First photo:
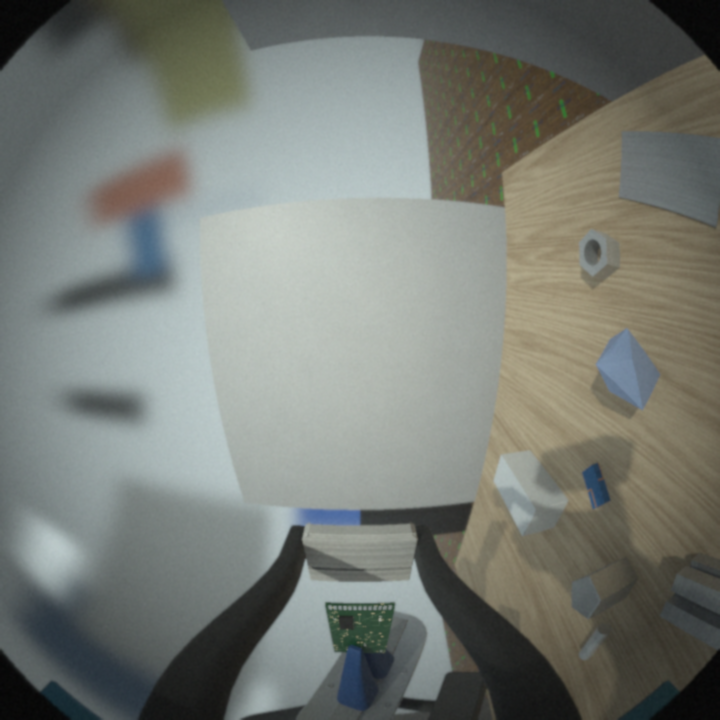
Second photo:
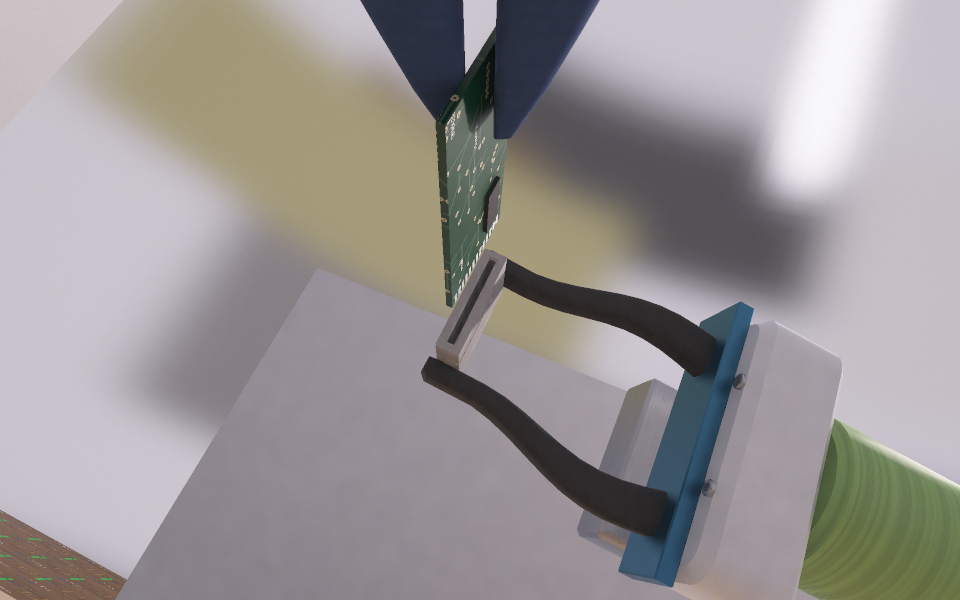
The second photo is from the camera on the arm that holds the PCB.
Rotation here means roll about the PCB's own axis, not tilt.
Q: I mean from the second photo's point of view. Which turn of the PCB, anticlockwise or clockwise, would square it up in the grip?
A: Anticlockwise
